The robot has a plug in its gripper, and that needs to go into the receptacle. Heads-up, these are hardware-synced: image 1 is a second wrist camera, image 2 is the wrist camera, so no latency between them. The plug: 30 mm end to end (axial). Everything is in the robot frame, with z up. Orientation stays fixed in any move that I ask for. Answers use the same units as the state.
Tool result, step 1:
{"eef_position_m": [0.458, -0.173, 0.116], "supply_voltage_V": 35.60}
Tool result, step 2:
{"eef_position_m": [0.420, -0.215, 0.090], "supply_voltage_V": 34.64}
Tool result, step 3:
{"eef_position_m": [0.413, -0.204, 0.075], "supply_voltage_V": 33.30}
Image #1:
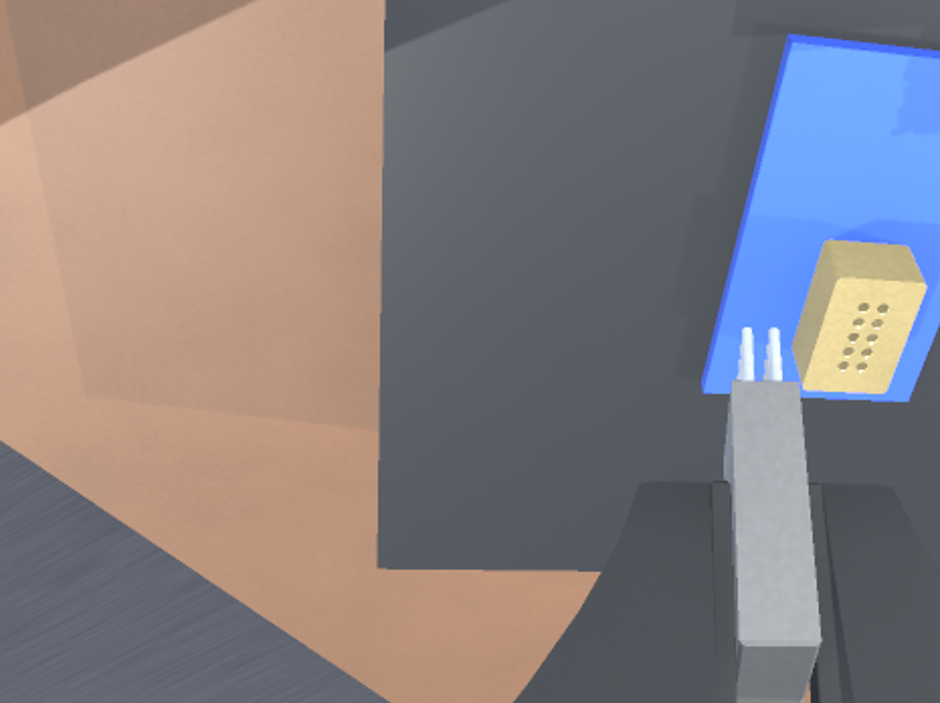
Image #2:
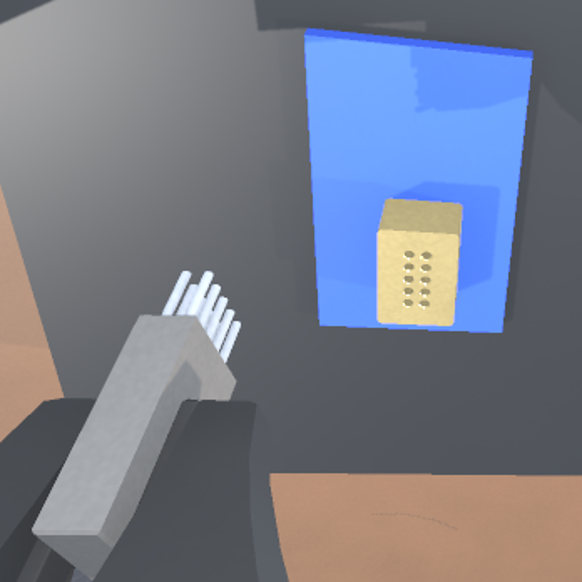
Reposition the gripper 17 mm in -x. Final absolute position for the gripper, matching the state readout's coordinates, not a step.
[0.396, -0.204, 0.075]
